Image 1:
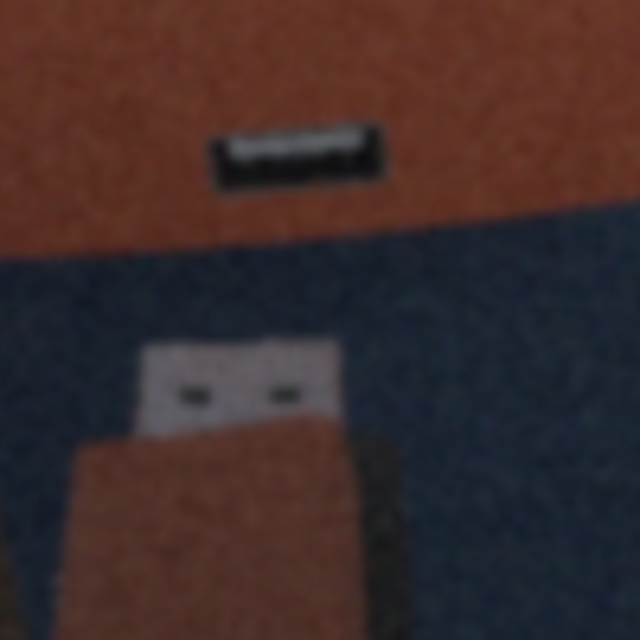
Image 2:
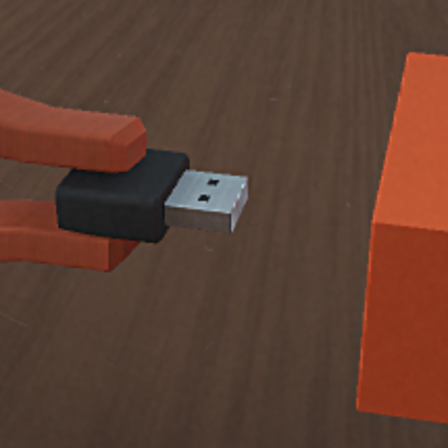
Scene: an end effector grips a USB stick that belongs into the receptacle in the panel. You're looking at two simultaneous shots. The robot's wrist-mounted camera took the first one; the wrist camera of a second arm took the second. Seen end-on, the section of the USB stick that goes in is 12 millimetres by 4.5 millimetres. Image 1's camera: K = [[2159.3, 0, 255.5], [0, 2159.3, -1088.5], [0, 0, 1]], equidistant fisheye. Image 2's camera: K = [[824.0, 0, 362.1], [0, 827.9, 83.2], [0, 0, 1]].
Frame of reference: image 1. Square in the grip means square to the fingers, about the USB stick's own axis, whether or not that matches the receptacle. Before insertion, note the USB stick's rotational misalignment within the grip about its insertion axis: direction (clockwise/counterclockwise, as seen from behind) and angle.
Clockwise, 11°

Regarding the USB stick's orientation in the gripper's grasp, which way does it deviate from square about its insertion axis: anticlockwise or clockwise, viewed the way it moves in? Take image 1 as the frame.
Clockwise

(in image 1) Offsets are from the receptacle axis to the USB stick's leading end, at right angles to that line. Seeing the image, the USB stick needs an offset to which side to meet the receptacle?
The right

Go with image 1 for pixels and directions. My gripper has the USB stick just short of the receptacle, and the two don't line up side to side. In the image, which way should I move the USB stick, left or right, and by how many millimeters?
Right, 4 mm

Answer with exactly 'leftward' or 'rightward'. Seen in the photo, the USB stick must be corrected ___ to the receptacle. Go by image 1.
rightward

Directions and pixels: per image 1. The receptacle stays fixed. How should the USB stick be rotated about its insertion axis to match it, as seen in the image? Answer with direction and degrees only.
counterclockwise 4 degrees
